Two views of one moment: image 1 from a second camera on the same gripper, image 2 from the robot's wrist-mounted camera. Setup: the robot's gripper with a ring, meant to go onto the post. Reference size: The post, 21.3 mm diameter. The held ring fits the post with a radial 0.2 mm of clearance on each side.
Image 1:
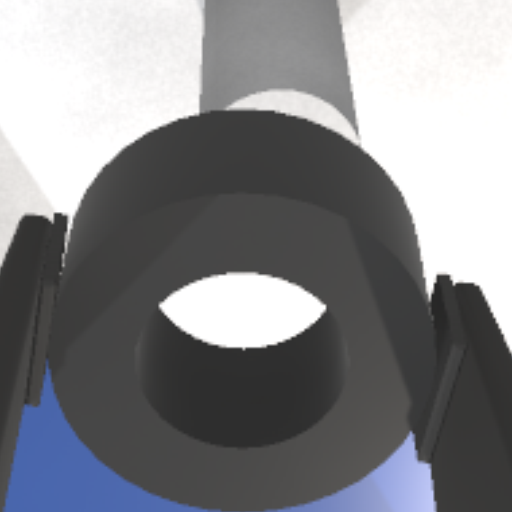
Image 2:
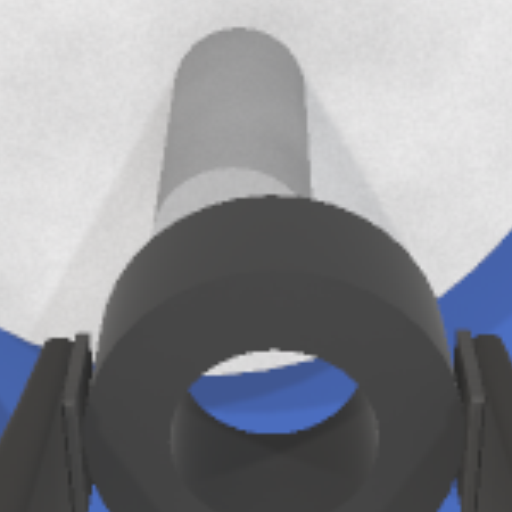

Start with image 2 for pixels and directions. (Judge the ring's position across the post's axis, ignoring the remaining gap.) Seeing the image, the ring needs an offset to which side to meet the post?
The left
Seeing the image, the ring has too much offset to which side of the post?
The right
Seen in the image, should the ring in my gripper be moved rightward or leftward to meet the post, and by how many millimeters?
Leftward, 5.0 mm
